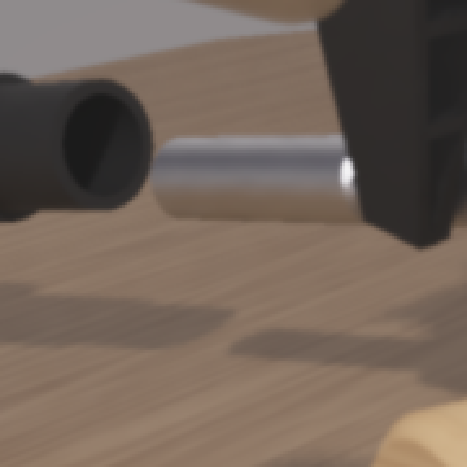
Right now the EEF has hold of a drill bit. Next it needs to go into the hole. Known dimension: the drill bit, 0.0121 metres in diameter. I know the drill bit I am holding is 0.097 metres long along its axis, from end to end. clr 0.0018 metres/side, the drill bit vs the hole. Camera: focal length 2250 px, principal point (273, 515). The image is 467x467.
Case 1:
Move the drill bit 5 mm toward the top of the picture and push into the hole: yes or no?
Yes. It's already straight, so go ahead.
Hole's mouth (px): (103, 145)
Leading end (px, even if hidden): (177, 178)
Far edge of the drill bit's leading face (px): (202, 177)
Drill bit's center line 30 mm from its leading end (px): (312, 179)
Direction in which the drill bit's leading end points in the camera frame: [-0.66, -0.12, 0.74]
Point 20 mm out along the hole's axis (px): (187, 142)
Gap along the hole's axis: 16 mm
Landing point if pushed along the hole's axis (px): (108, 179)
